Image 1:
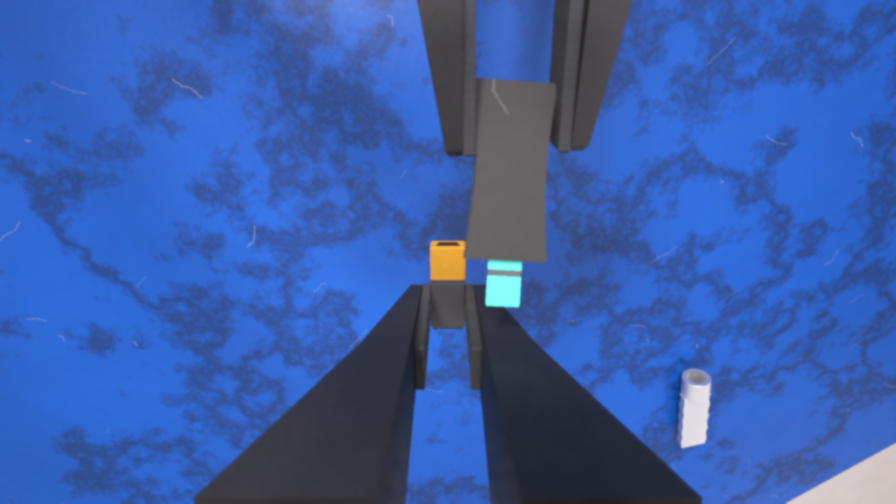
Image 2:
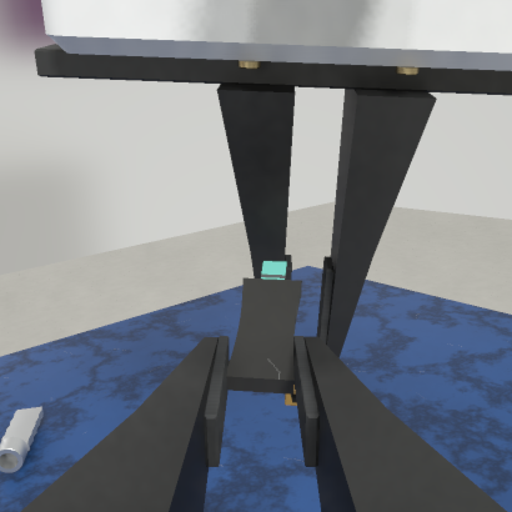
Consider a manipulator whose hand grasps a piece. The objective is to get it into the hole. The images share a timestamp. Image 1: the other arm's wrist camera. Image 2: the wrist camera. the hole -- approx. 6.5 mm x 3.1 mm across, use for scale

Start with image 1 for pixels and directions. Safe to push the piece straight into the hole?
No. Tilt the piece's back end 2° left and 17° towards the camera, pivoting on its tip. Twist it 2° clockwise, as seen from its back end. Shift the piece 11 mm left and 41 mm away from the camera. Then guide it straight in.
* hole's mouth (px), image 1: (447, 243)
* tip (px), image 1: (501, 305)
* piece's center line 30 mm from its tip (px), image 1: (511, 132)
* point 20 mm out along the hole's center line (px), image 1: (447, 166)
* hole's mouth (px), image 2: (301, 398)
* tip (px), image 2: (275, 265)
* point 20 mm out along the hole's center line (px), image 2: (303, 445)
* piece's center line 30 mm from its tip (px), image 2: (263, 355)
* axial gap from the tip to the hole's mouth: 2 mm
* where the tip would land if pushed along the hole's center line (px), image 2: (275, 262)
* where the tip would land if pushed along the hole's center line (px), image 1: (500, 315)
